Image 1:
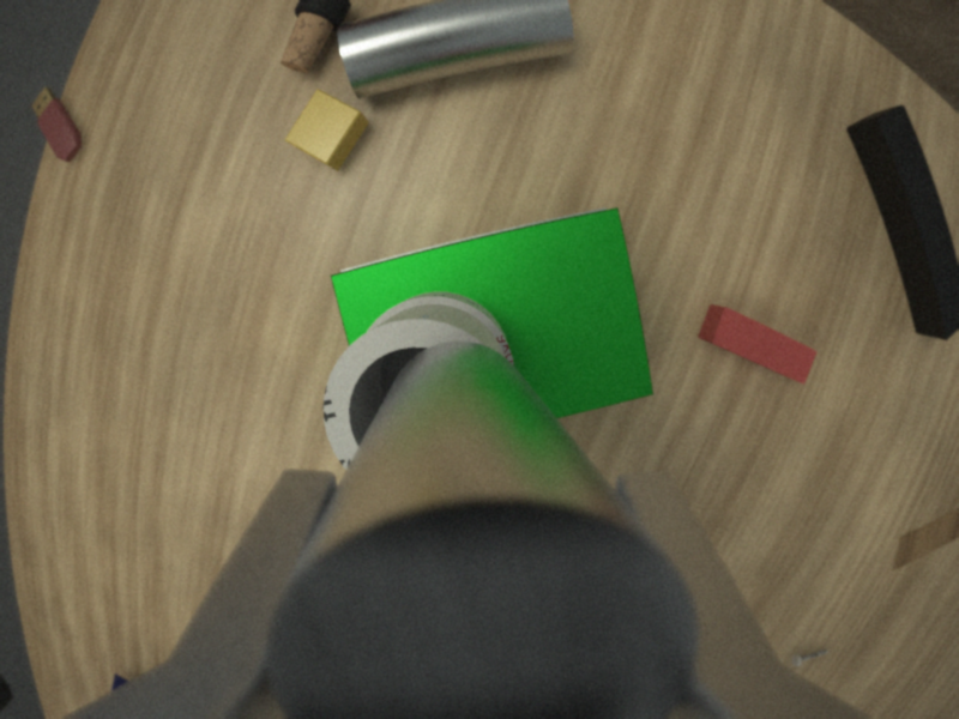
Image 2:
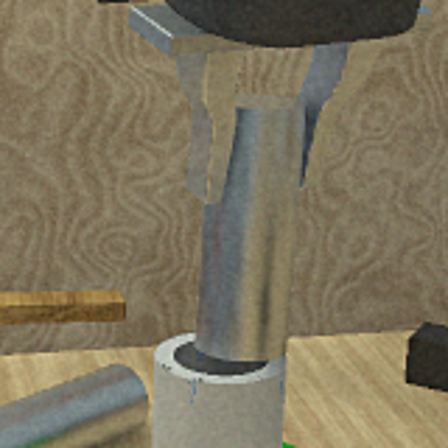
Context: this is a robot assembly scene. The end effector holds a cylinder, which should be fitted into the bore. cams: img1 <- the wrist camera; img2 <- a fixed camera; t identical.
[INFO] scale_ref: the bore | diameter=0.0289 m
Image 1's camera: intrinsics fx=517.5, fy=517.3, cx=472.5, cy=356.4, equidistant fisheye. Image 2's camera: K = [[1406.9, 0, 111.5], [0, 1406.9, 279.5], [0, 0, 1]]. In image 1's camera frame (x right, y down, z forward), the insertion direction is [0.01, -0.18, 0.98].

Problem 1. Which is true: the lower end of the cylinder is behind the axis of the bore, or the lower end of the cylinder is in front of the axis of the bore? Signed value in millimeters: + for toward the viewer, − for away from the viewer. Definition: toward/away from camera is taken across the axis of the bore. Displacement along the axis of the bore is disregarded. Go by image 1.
+3.6

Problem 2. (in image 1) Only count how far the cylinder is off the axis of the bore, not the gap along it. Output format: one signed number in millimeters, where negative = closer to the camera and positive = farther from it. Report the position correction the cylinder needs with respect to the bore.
3.6

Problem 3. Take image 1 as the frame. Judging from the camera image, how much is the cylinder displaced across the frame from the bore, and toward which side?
7.6 mm toward the right

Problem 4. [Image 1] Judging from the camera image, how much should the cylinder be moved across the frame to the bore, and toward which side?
7.6 mm toward the left

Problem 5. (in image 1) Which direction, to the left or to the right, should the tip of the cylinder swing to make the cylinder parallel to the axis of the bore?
Right

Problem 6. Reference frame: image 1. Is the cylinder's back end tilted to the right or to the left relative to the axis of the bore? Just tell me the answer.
Right

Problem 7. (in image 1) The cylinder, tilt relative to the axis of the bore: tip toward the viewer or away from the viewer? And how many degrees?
3° away

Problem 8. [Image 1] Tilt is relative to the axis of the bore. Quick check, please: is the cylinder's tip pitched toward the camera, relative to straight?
No
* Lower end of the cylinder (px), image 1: (459, 412)
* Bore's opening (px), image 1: (418, 417)
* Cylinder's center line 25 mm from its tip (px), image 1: (462, 451)
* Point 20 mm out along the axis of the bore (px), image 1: (405, 452)
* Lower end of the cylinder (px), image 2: (240, 346)
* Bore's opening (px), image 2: (220, 356)
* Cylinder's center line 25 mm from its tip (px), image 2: (245, 267)
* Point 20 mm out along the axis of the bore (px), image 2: (223, 294)
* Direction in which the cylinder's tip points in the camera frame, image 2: [-0.04, 0.96, 0.28]
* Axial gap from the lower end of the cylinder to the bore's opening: 1.2 mm
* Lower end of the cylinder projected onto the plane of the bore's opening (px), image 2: (240, 349)
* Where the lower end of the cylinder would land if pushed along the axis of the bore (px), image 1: (459, 410)

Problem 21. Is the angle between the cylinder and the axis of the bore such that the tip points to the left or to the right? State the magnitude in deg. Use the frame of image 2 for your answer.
1° left
